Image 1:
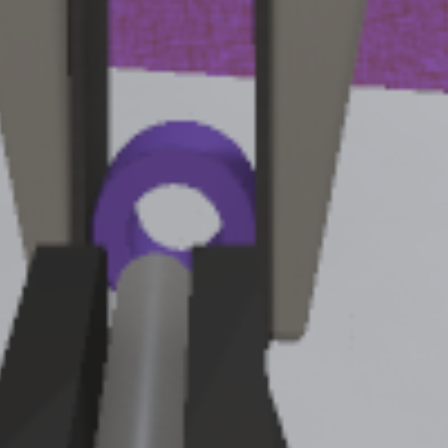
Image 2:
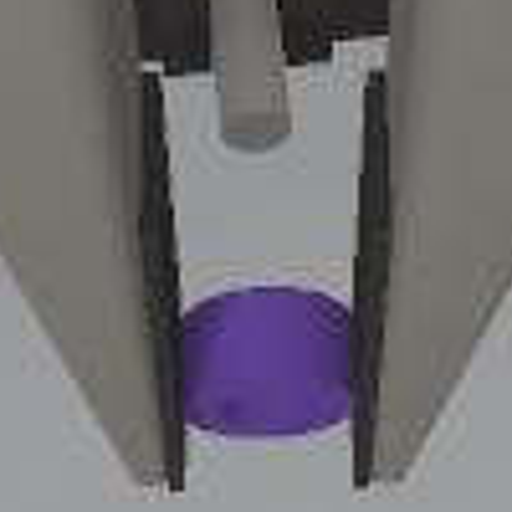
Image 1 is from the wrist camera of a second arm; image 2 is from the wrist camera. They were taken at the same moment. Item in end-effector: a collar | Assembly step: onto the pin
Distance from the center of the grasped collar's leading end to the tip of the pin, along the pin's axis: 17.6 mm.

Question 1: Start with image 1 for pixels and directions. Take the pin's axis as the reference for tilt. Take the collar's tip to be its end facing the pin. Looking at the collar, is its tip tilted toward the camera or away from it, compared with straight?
toward

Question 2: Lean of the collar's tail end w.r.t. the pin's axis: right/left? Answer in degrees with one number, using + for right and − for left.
3

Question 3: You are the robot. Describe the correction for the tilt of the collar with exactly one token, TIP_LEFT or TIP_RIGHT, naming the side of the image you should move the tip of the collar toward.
TIP_RIGHT

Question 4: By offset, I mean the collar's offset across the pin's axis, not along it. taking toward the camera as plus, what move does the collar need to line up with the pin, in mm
+2.9 mm

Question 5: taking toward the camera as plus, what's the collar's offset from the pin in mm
-2.9 mm
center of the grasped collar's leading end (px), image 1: [174, 233]
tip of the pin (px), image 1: [155, 293]
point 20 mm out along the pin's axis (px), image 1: [164, 190]
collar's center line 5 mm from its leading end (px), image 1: [178, 215]
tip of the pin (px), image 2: [256, 132]
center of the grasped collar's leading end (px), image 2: [265, 320]
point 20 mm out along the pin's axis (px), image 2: [279, 327]
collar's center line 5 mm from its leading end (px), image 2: [268, 372]
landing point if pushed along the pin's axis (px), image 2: [246, 151]
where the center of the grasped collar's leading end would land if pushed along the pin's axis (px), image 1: [168, 330]
